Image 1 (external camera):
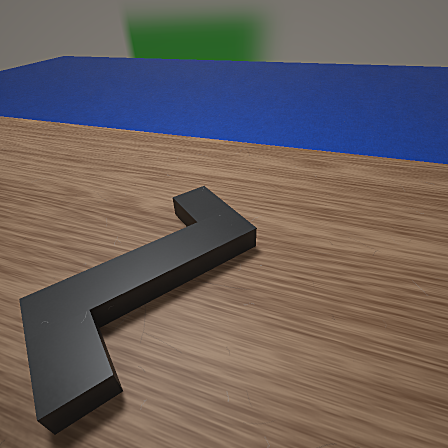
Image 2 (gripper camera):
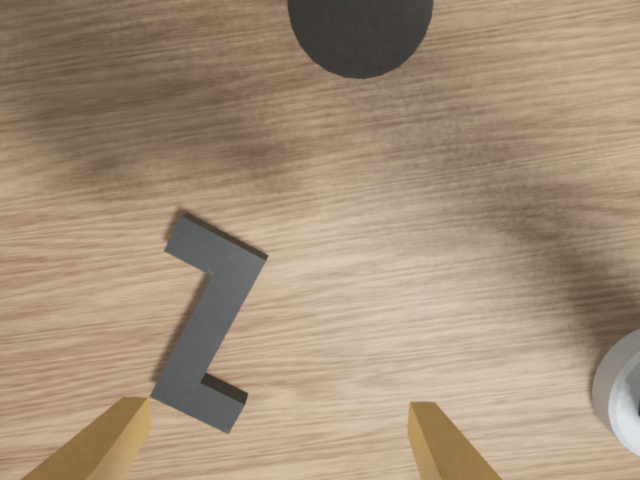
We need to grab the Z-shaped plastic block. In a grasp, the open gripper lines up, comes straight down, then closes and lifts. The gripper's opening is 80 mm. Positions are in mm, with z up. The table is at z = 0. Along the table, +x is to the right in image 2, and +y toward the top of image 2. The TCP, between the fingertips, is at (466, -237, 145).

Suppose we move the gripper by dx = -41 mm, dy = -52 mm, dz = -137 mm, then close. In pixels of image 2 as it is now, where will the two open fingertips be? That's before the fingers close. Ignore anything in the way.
(172, 361) and (298, 363)

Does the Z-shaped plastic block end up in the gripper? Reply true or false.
false

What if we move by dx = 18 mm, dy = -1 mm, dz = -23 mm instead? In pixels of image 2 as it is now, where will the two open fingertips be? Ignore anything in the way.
(223, 378) and (444, 381)

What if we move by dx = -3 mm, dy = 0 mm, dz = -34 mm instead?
(176, 360) and (383, 364)

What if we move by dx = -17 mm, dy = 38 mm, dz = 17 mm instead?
(45, 315) and (360, 320)

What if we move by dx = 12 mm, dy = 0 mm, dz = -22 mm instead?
(205, 377) and (428, 380)

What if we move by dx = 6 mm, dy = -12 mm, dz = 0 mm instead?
(171, 446) and (424, 450)

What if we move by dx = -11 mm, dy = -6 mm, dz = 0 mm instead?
(115, 429) and (371, 433)

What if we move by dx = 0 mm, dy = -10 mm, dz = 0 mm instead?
(152, 442) and (406, 445)
